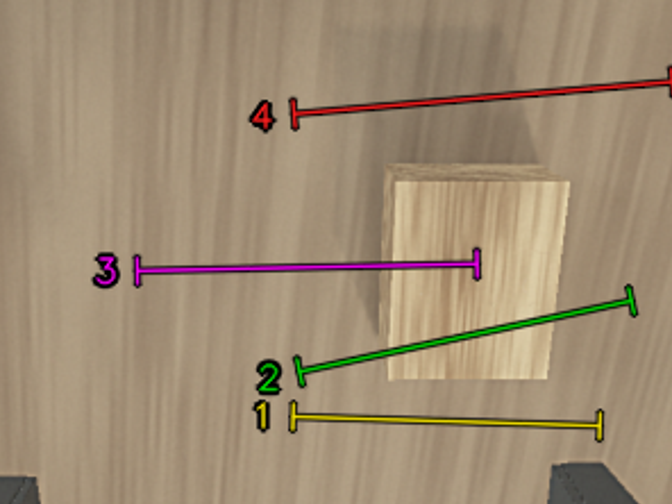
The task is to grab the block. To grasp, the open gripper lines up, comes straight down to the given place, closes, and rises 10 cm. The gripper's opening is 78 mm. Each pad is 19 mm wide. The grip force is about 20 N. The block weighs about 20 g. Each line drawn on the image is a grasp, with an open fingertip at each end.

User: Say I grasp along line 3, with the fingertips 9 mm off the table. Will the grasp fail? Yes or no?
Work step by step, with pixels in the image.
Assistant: Open fingertips: (137, 270) and (476, 263)
Way in: a finger hits the block at (493, 239).
Answer: Yes
